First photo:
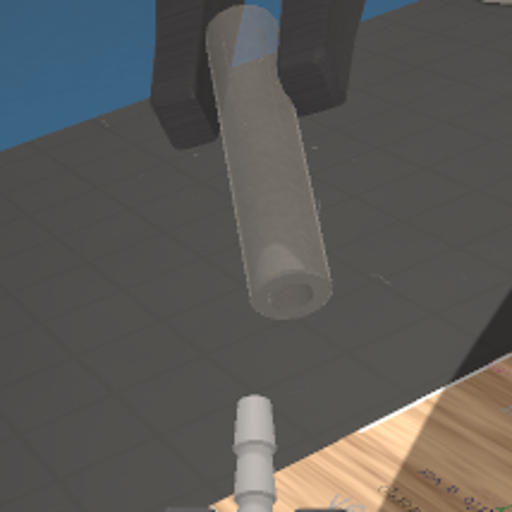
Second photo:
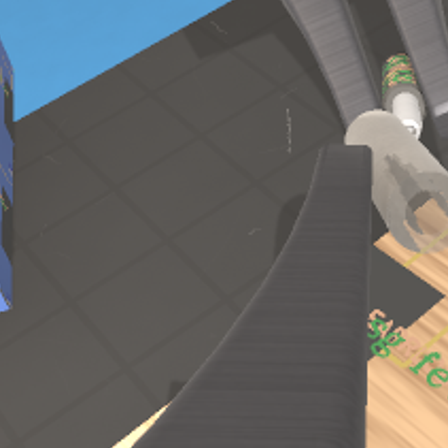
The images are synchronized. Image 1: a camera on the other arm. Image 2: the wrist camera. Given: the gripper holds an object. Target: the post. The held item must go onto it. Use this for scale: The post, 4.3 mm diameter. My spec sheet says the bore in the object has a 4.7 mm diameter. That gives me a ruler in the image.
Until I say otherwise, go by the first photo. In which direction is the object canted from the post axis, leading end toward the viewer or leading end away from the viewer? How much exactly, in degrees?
3° toward
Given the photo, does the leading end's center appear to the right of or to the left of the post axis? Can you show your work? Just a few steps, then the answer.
Leading end at (291, 296), post at (254, 403)
Gap along the axis ≈ 11.3 mm
Pushed straight on, it lands at (294, 391)
Its miss has a component of 39.7 px to the right
Scale that way ≈ 9.84 px/mm
Offset = 39.7 / 9.84 = 4.0 mm
Final answer: Right
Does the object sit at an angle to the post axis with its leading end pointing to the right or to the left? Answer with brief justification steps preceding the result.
Leading end at (291, 296)
30 mm back along its center line: (251, 85)
If it were straight, that would be at (286, 73)
The difference has a component of 35.6 px to the left
At about 8.73 px/mm, that's 35.6 / 8.73 = 4.1 mm
Its back end leans asin(4.1 / 30) = 8° that way, so its leading end points to the right
Final answer: Right
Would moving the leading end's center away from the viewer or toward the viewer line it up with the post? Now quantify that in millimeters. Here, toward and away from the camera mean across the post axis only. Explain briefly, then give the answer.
Leading end at (291, 296), post at (254, 403)
Gap along the axis ≈ 11.3 mm
Pushed straight on, it lands at (294, 391)
Its miss has a component of 11.1 px toward the viewer
Scale that way ≈ 4.76 px/mm
Offset = 11.1 / 4.76 = 2.3 mm
Final answer: 2.3 mm away
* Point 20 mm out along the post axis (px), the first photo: (253, 241)
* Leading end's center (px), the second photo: (376, 141)
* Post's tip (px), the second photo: (408, 131)
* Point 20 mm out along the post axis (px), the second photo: (412, 161)
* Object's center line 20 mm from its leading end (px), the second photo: (399, 174)
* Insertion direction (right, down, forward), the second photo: [0.01, -0.15, 0.99]
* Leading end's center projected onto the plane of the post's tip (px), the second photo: (376, 125)
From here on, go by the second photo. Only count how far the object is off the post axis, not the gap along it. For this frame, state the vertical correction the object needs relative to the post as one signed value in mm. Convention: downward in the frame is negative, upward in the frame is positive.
-0.8 mm
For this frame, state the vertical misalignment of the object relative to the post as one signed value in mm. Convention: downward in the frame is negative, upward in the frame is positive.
+0.8 mm
